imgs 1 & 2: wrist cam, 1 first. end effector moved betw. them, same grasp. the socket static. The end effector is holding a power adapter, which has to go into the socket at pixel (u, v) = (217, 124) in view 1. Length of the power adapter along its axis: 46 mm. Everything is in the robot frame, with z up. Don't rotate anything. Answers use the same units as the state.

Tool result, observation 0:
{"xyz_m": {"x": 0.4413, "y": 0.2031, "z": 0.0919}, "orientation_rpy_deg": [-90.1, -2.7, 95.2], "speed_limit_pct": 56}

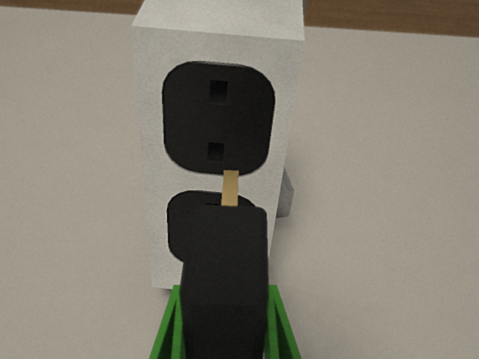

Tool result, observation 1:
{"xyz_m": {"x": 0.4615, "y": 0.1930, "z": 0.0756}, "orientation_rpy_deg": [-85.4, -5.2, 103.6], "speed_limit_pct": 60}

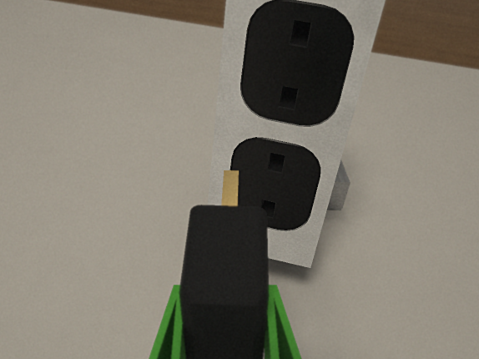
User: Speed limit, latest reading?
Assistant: 60%

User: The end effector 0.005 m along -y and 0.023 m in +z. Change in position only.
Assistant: {"x": 0.0000, "y": -0.0050, "z": 0.0230}

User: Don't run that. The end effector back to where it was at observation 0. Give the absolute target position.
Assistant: {"x": 0.4413, "y": 0.2031, "z": 0.0919}
